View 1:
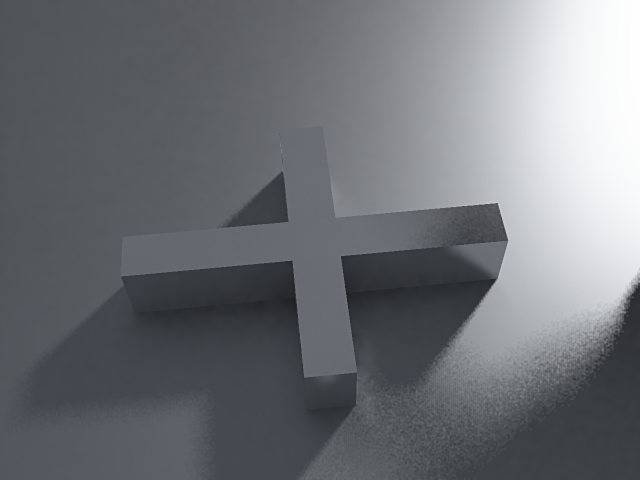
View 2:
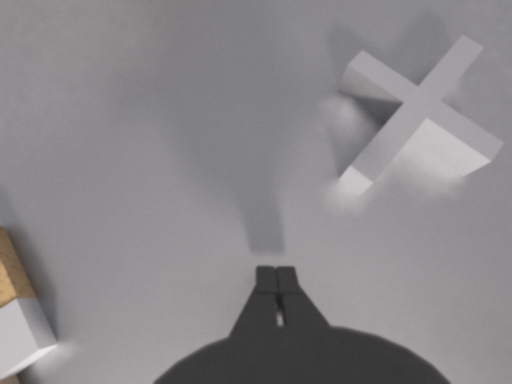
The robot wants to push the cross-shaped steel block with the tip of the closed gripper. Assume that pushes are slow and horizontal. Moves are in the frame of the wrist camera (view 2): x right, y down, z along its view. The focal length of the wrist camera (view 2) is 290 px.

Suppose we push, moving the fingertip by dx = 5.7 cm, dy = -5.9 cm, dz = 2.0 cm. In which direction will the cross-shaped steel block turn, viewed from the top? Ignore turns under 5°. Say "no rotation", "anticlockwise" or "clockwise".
no rotation

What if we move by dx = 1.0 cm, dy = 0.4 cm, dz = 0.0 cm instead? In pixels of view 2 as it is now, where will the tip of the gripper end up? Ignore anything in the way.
[296, 285]

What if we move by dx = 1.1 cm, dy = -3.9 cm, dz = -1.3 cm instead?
[302, 194]

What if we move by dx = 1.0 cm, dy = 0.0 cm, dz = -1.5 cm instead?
[300, 287]

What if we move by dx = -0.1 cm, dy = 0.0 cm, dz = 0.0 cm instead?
[272, 276]
